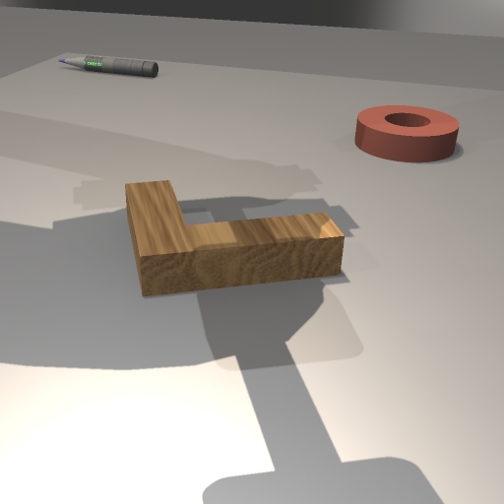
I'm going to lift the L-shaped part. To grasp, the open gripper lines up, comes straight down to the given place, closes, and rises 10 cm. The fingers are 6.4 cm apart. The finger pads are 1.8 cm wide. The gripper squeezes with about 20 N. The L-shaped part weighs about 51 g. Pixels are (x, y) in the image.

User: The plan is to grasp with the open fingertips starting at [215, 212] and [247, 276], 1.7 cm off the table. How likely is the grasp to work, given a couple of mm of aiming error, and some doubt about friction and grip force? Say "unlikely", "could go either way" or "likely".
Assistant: likely
